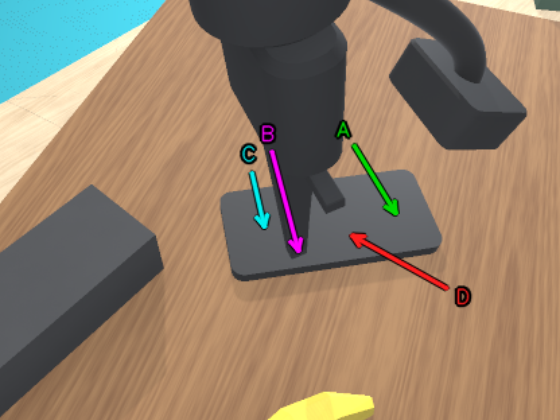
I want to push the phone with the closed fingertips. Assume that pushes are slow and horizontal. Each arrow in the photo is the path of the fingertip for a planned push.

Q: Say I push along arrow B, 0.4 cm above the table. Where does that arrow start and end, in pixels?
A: From (271, 151) to (298, 250)

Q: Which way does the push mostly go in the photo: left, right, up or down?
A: down

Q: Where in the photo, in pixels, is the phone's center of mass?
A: (327, 222)

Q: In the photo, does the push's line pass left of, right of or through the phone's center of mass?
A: Left of it

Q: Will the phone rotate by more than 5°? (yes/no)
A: yes
